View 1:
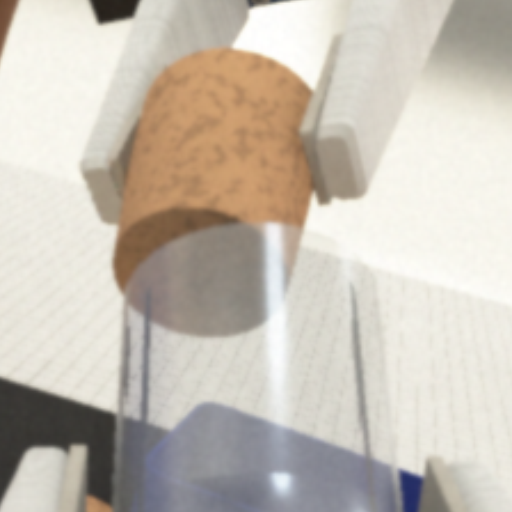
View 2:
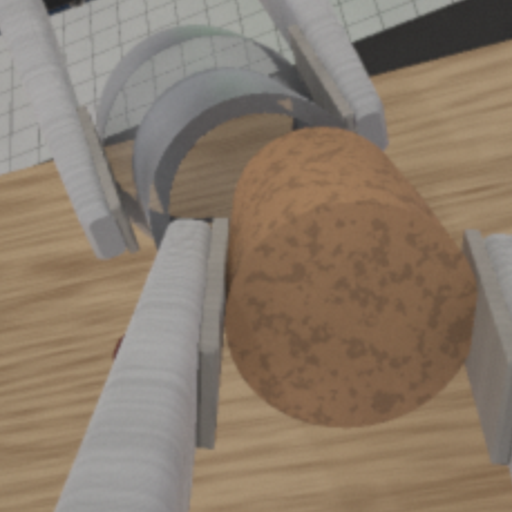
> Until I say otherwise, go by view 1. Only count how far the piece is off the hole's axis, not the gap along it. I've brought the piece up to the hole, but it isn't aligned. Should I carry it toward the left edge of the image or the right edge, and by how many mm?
The right edge, 7.7 mm
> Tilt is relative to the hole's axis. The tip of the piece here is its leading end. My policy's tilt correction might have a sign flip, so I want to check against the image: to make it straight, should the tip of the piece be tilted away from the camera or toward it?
The tip should be tilted away from the camera.
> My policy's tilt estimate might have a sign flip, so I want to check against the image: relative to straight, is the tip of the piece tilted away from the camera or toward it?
The tip is tilted toward the camera.
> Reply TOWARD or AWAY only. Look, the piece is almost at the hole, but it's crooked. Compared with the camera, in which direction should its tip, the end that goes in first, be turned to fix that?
AWAY
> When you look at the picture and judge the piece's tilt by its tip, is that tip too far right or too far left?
The tip is too far left.
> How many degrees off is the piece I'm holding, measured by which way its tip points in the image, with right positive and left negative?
-9°
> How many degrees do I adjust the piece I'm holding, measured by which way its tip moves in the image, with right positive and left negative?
9°
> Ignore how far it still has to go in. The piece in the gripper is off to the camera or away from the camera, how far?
Away from the camera, 1.2 mm.
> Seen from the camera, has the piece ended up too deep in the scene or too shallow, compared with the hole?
Too deep
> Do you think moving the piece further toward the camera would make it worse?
No
